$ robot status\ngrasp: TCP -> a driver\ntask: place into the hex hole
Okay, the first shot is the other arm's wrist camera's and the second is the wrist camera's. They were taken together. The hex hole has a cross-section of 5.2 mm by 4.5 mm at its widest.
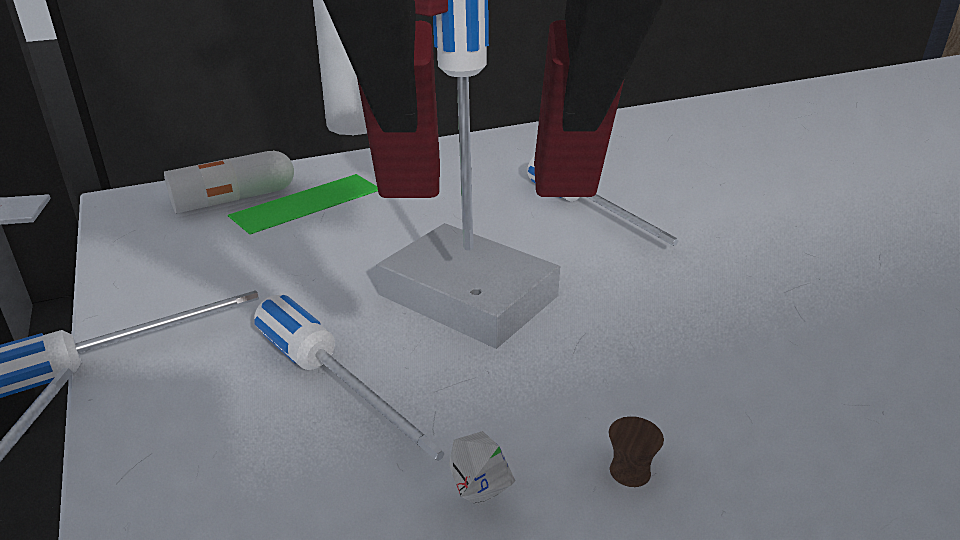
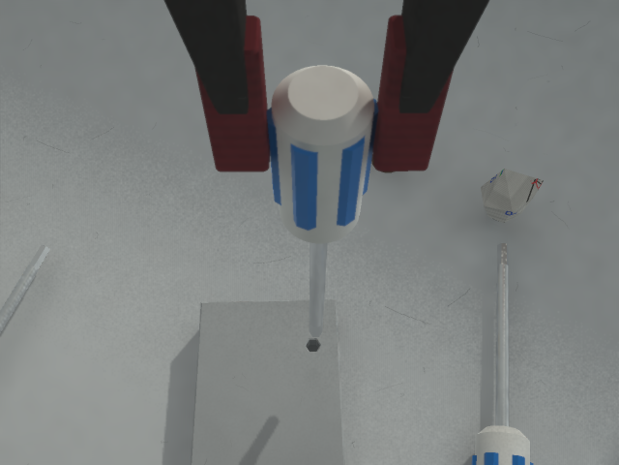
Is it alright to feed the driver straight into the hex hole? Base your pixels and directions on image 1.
Not yet. Shift the driver 3 mm right and 1 mm toward the camera. Then push it straight in.
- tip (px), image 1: (468, 248)
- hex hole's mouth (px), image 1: (475, 291)
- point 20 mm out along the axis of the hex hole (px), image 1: (475, 252)
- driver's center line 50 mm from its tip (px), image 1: (464, 137)
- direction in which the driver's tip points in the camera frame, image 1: [0.03, 0.86, 0.51]
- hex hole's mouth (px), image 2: (312, 345)
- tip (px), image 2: (315, 331)
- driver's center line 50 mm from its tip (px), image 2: (317, 264)
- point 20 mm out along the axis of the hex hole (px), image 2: (313, 323)
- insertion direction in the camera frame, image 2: [0.00, 0.52, 0.86]
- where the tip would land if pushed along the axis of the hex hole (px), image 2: (315, 354)
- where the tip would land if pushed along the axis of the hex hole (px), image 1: (468, 289)
